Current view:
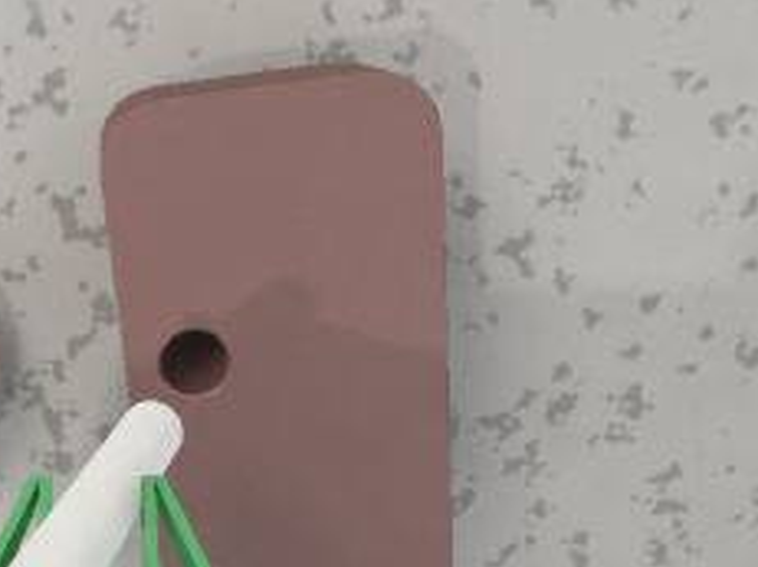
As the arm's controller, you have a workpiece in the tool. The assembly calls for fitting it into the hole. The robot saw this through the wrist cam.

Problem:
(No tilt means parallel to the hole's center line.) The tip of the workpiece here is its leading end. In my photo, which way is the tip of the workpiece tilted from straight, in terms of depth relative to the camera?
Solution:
Away from the camera
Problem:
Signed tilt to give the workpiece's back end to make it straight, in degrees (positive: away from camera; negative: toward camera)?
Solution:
+5°
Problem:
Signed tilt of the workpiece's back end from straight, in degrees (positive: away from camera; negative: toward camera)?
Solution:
-5°
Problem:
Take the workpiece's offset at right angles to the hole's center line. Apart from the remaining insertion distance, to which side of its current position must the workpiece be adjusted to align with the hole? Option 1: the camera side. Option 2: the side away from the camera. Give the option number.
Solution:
1
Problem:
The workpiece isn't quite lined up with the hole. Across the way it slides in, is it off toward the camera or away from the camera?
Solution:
away
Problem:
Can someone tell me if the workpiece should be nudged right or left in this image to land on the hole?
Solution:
It should be nudged right.
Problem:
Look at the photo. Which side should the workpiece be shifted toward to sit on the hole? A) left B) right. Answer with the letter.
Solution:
B
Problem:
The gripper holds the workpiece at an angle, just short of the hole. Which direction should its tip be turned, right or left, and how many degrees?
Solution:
Left, 18 degrees
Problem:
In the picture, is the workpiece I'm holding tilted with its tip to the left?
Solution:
No
